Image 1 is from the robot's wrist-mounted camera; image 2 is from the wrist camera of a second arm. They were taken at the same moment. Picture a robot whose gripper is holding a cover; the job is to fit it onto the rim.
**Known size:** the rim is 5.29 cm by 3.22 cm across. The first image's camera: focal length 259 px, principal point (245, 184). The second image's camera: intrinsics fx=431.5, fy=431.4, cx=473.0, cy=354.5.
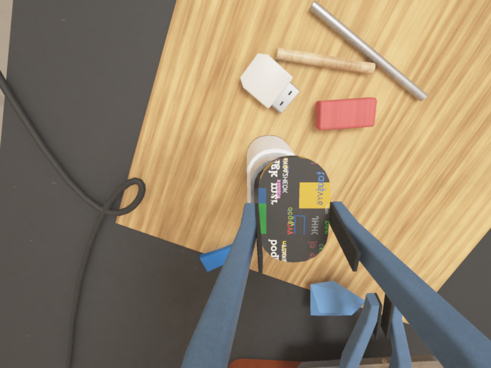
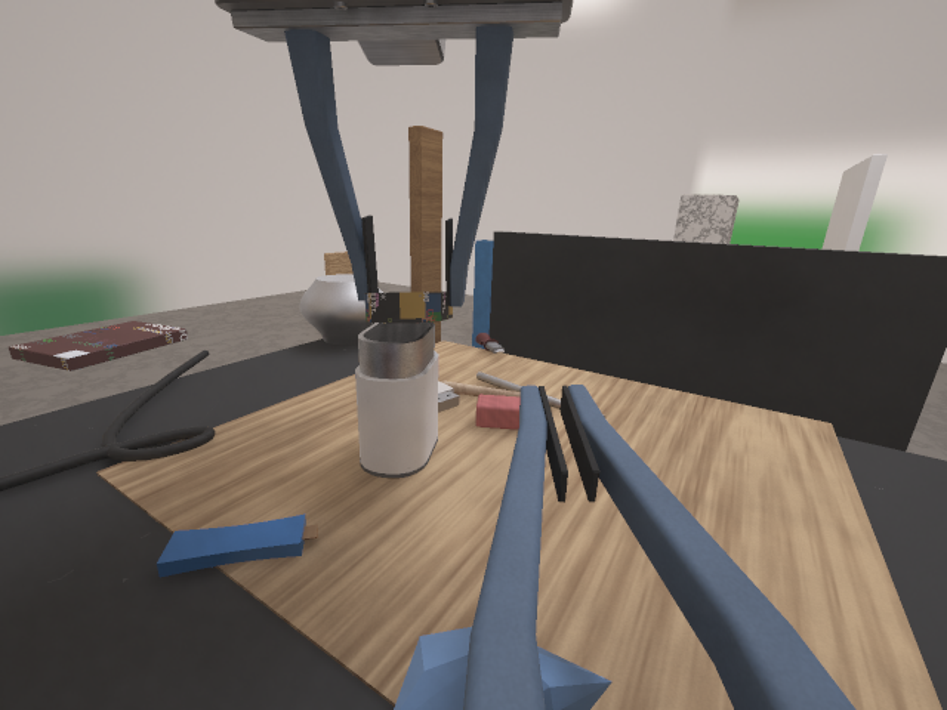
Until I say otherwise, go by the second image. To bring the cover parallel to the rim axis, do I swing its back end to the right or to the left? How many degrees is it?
1° right
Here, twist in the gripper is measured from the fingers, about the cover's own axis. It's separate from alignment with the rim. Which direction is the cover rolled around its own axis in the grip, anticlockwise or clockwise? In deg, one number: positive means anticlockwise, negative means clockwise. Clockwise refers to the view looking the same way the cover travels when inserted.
0
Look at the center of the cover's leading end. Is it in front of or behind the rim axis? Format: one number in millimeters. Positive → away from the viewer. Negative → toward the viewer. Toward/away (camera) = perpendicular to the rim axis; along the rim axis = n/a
-2.0
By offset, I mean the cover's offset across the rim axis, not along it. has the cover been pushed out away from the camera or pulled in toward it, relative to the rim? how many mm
pulled in toward the camera, 2.0 mm
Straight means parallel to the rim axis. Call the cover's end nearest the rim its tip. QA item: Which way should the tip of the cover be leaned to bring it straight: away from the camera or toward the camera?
The tip should be leaned 10° away from the camera.
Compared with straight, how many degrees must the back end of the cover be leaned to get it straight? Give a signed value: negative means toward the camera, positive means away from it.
-10°
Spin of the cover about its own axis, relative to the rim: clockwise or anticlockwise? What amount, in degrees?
0°
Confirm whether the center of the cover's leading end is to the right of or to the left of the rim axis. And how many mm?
7.1 mm right
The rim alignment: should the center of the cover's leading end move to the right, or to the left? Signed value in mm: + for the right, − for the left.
-7.1
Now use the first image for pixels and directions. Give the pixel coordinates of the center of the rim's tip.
(277, 201)
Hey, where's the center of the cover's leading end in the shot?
(291, 205)
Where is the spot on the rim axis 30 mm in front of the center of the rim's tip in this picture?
(284, 226)
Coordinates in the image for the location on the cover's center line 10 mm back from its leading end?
(292, 209)
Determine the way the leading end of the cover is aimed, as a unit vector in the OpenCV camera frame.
[0.07, -0.18, 0.98]
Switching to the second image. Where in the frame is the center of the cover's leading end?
(412, 319)
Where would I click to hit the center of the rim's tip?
(398, 329)
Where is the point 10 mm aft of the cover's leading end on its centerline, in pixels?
(411, 299)
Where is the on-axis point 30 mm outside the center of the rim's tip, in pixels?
(397, 271)
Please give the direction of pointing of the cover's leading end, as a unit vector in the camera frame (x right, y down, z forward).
[0.01, 0.99, 0.14]
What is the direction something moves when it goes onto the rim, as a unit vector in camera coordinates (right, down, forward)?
[-0.03, 0.95, 0.31]
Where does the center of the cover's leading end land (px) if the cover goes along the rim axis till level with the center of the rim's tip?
(412, 330)
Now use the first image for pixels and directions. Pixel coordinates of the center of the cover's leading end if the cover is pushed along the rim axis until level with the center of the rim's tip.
(289, 201)
